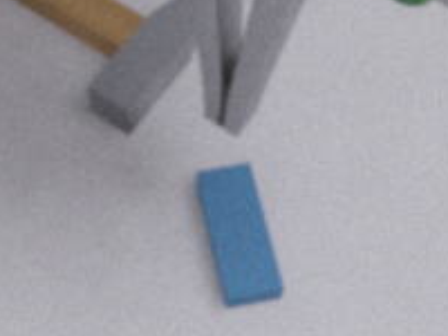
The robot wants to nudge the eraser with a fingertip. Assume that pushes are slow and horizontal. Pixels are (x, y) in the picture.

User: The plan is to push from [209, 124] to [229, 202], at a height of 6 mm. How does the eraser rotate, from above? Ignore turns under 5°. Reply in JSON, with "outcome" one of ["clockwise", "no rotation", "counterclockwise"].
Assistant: {"outcome": "no rotation"}
